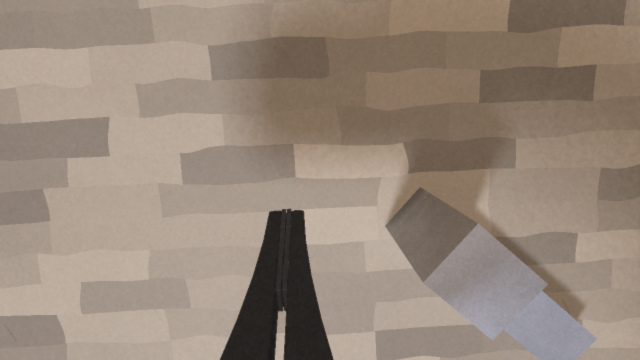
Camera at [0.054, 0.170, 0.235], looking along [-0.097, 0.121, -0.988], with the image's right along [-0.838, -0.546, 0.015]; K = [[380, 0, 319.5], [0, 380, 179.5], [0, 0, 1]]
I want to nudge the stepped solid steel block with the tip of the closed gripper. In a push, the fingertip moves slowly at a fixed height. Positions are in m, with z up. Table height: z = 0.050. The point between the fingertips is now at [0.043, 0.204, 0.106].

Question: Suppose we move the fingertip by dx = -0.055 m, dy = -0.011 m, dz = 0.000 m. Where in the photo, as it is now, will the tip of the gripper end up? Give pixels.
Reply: [432, 275]

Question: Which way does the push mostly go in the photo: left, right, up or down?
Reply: right

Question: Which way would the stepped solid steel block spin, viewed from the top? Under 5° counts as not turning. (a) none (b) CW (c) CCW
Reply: a

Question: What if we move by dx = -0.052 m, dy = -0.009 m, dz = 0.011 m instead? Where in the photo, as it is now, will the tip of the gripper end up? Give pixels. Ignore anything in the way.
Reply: [432, 287]

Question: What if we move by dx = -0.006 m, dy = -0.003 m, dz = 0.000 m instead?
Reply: [305, 220]

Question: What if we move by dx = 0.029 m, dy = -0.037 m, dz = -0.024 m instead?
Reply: [279, 88]

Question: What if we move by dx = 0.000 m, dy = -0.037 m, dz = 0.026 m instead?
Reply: [355, 131]

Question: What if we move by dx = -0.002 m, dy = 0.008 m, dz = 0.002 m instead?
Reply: [278, 241]
